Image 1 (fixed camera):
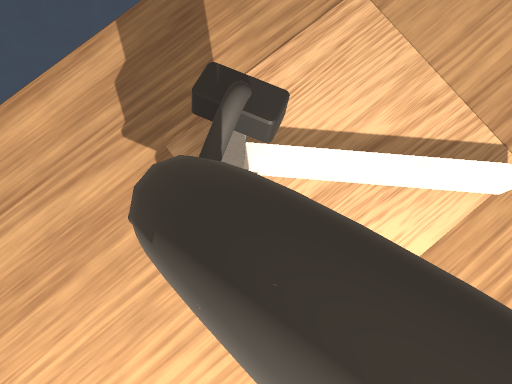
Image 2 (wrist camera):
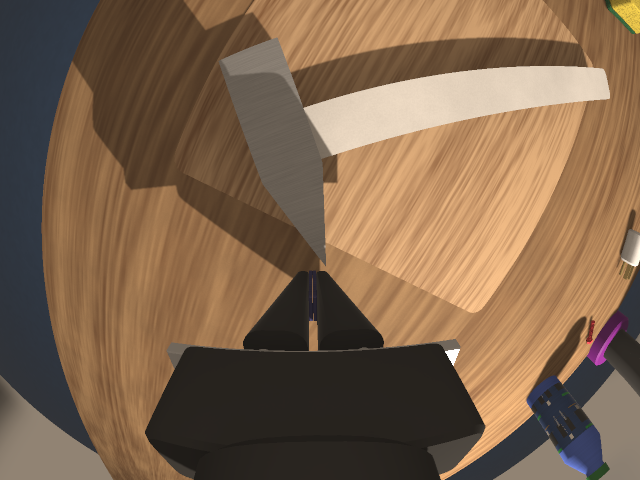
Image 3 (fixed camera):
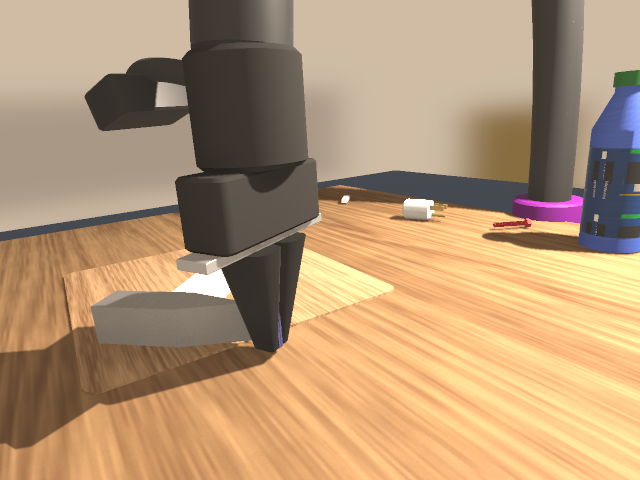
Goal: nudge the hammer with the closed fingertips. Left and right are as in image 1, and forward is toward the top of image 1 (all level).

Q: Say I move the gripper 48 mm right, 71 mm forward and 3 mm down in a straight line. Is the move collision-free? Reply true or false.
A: false
